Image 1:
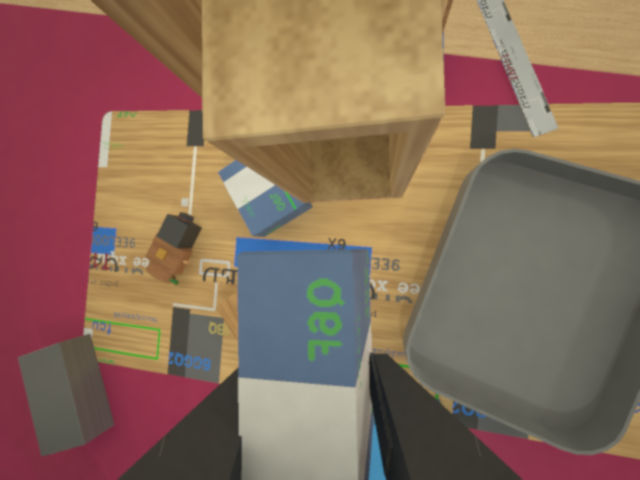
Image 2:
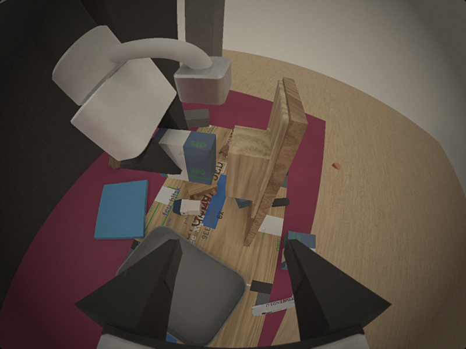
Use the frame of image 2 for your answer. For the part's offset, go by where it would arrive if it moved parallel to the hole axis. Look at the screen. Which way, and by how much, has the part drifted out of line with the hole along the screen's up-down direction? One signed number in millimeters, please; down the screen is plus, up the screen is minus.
+0.9 mm
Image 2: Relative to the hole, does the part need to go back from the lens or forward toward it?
Forward toward the lens, 13.1 mm.
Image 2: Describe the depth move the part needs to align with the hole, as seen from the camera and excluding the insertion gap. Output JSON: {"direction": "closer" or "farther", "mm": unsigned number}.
{"direction": "closer", "mm": 13.1}
